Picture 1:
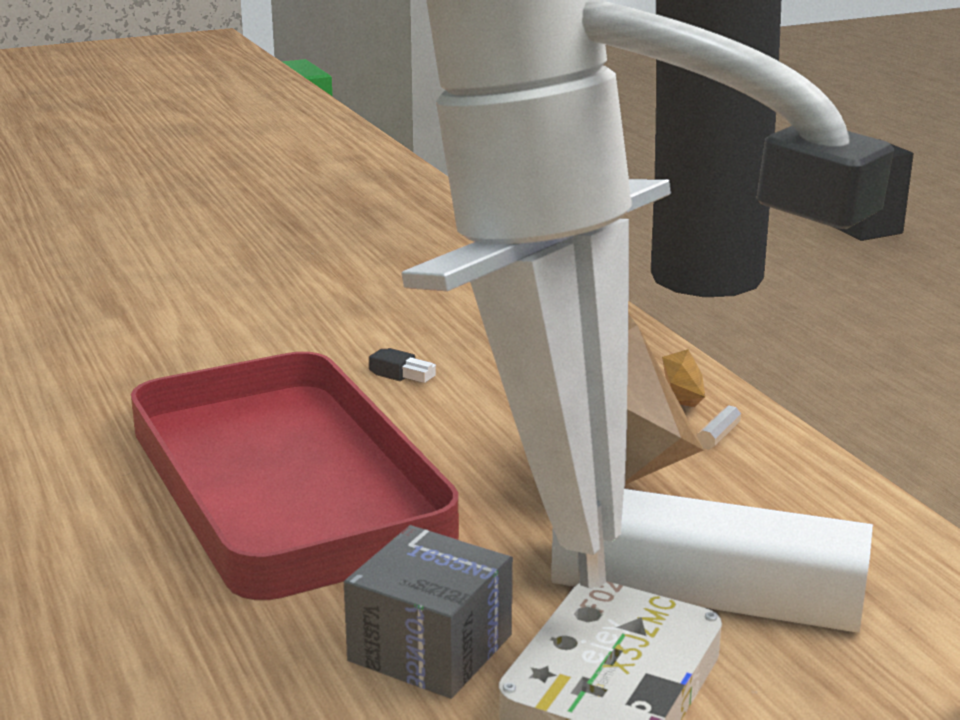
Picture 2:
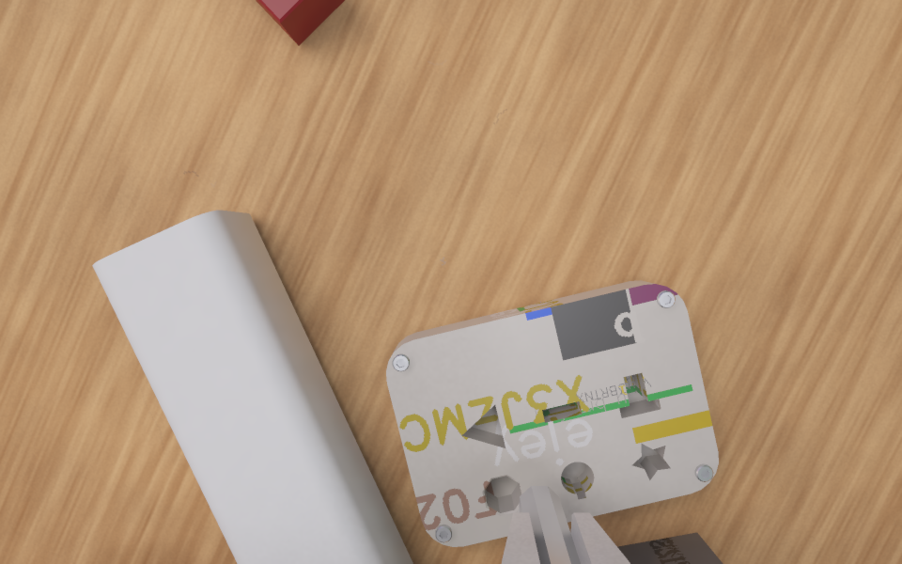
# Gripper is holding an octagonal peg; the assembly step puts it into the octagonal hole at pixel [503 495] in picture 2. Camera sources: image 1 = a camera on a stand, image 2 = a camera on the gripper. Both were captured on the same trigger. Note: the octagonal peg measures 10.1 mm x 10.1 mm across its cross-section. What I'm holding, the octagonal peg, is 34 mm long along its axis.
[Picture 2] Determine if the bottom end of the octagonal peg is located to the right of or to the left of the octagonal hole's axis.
Right

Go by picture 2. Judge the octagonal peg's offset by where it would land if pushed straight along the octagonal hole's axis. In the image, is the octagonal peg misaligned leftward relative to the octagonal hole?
No

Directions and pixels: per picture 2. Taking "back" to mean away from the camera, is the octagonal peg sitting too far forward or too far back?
too far forward

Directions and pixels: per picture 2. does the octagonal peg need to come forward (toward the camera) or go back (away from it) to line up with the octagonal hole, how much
back, 4.8 mm
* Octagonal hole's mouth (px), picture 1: [587, 613]
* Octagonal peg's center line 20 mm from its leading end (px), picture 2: [550, 549]
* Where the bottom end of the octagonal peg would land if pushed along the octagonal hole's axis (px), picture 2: [528, 472]
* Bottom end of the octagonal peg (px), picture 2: [538, 504]
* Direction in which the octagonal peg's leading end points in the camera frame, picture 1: [0.09, 0.93, 0.36]
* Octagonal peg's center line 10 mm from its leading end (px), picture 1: [590, 558]
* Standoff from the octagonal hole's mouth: 2.21 cm

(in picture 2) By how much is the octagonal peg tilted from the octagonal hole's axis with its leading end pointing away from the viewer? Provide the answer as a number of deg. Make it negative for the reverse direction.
-6

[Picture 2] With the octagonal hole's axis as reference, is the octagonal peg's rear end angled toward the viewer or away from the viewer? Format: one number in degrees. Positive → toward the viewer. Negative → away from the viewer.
-6
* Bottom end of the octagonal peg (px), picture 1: [592, 581]
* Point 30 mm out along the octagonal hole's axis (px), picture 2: [512, 544]
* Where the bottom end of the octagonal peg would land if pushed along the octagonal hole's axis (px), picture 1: [590, 628]
